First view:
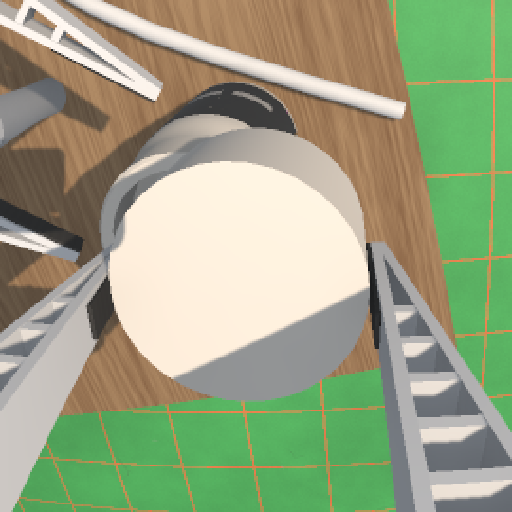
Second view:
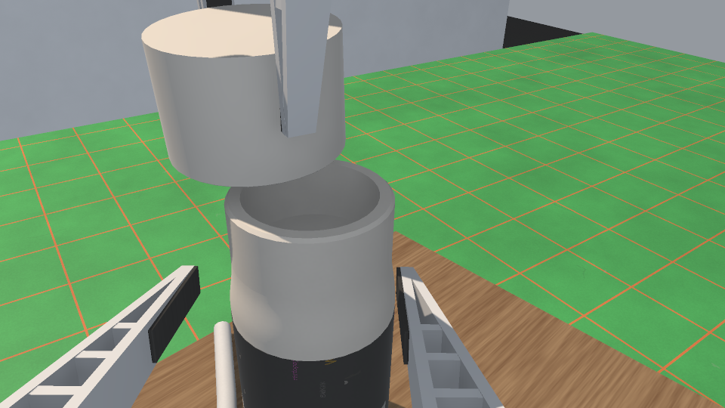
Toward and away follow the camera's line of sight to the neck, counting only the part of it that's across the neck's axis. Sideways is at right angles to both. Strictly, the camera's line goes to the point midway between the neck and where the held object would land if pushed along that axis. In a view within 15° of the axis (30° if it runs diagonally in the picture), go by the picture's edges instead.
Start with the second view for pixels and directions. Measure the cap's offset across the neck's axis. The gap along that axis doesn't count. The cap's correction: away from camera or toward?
Toward the camera.
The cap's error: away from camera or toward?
Away from the camera.
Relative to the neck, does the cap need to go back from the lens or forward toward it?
Forward toward the lens, 15.6 mm.
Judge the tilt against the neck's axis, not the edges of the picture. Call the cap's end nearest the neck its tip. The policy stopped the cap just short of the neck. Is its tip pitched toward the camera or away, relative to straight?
Its tip is pitched away from the camera.
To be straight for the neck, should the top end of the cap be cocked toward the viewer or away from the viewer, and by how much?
Away from the viewer, 3°
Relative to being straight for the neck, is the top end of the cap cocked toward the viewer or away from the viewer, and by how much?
Toward the viewer, 3°
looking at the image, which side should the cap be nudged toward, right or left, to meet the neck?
right
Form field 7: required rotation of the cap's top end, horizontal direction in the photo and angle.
Right, 2°
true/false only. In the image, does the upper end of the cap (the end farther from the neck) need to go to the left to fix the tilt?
false
